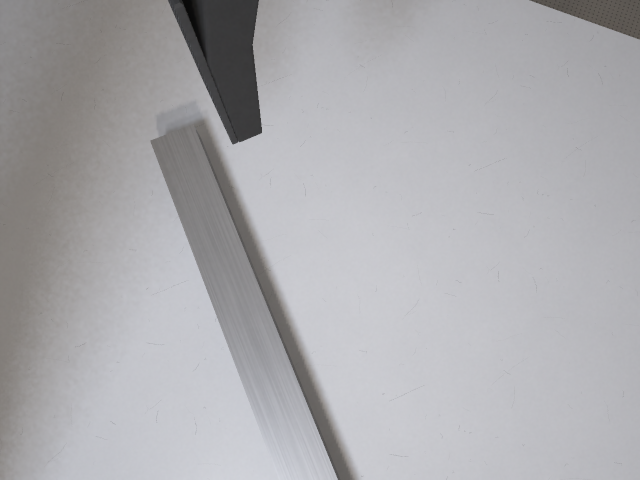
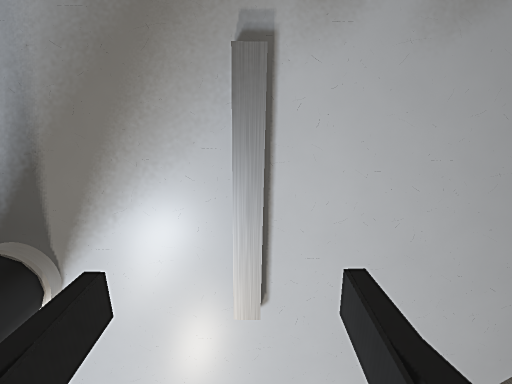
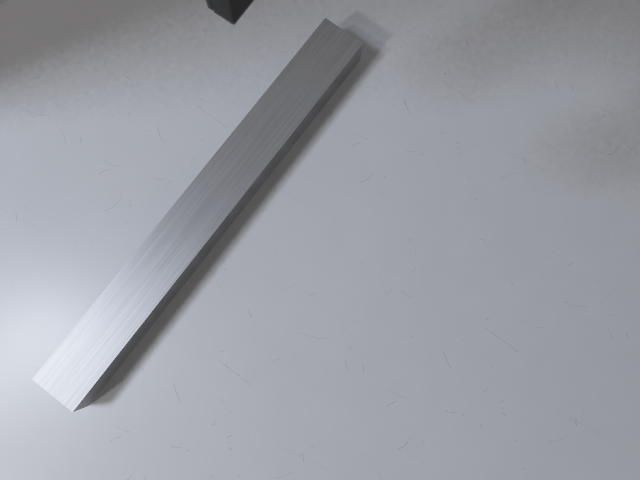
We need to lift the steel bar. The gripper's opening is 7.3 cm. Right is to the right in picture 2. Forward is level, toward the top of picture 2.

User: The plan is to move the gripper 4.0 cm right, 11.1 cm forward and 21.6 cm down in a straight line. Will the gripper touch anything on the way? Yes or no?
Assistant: Yes
